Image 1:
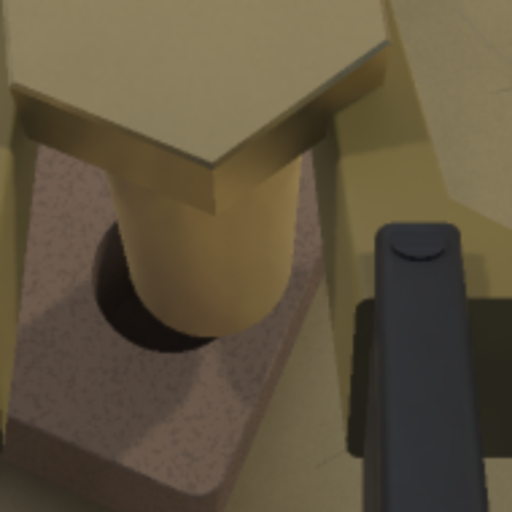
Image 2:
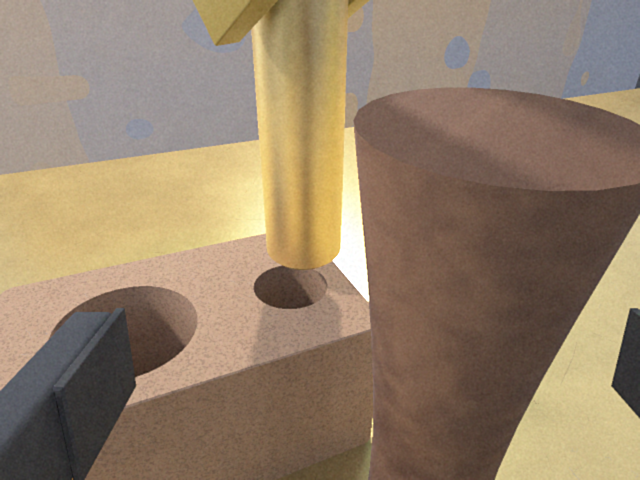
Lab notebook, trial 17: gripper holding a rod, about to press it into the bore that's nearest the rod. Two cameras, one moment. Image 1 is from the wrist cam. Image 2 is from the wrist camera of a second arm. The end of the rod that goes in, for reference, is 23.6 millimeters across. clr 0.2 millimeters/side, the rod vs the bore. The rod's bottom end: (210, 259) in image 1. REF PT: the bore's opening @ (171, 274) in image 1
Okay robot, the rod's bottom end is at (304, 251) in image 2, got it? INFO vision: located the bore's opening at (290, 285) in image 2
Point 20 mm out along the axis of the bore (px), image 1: (170, 237)
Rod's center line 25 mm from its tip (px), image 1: (207, 211)
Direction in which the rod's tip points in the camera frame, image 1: [0.04, 0.36, 0.93]
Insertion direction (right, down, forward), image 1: [0.00, 0.37, 0.93]
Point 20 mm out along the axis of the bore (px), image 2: (289, 232)
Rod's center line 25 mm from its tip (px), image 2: (302, 181)
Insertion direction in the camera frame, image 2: [-0.01, 0.85, 0.52]
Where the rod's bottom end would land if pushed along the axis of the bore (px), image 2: (304, 278)
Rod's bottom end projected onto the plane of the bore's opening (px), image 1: (209, 279)

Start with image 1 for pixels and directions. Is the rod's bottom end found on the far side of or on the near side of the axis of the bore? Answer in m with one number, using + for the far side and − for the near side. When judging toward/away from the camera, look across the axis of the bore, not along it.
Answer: -0.0005

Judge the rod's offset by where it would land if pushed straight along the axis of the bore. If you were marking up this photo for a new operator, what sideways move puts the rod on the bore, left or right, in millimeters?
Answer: Left, 5.8 mm

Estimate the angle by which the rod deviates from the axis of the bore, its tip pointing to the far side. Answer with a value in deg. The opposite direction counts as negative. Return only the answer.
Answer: 1

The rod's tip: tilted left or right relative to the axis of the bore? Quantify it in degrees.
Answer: 2° right

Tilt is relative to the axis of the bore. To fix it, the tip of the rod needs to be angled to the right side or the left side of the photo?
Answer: It needs to be angled to the left side.

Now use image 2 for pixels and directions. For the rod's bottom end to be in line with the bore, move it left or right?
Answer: Left

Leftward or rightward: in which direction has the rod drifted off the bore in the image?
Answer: Rightward

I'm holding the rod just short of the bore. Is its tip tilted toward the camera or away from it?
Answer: Away from the camera.

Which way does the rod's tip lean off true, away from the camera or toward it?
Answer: Away
